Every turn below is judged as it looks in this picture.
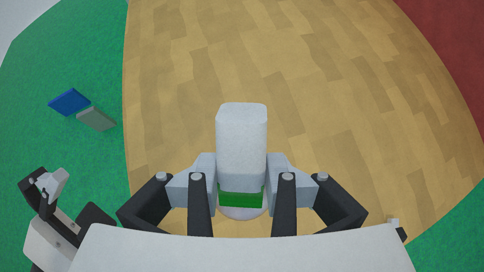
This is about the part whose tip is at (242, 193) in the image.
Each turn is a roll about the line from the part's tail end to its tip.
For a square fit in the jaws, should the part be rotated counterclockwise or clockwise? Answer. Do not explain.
Counterclockwise
